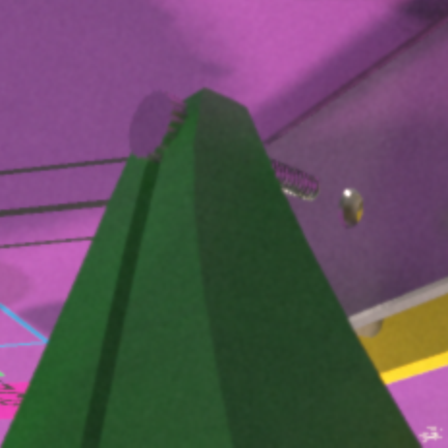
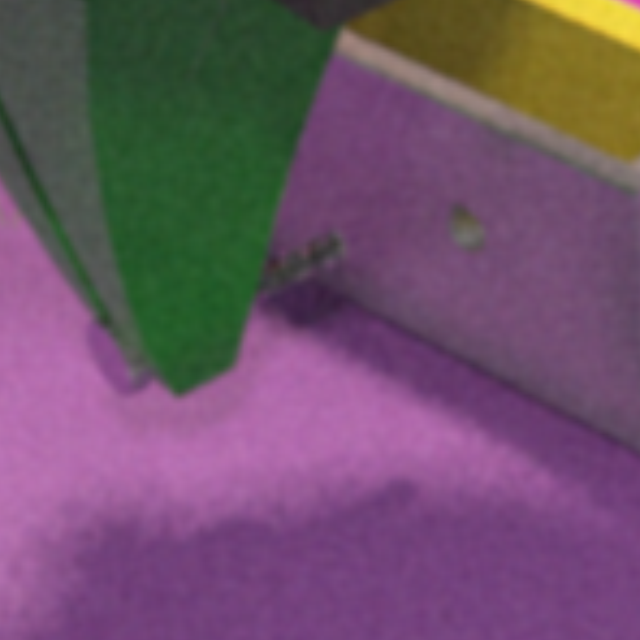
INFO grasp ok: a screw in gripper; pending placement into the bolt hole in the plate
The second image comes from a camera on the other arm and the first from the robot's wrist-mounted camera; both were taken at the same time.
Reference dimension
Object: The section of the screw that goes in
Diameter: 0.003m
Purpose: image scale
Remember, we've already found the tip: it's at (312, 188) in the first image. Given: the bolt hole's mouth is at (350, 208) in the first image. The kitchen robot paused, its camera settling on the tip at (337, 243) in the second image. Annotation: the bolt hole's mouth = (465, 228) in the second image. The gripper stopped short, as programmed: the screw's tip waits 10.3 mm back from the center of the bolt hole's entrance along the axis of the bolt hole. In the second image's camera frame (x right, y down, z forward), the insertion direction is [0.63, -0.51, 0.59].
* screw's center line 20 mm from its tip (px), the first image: (177, 134)
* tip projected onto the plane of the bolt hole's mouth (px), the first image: (381, 205)
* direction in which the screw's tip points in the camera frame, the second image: [0.75, -0.46, 0.48]

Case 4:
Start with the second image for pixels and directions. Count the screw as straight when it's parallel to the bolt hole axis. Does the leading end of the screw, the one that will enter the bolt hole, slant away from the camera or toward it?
toward
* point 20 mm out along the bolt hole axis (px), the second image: (304, 334)
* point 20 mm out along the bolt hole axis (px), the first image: (213, 177)

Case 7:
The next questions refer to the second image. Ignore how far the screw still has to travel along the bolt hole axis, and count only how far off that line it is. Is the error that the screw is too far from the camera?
Yes
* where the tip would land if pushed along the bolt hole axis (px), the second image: (418, 191)
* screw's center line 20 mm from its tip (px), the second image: (145, 341)

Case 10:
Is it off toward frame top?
Yes

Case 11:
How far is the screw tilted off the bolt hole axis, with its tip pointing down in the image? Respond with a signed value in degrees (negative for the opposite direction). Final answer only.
5.3

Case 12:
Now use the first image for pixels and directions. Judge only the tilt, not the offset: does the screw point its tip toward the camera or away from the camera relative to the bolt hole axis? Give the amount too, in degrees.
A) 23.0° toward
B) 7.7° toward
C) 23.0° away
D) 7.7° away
D

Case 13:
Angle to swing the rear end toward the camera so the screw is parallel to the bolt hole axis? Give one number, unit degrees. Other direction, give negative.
-7.7
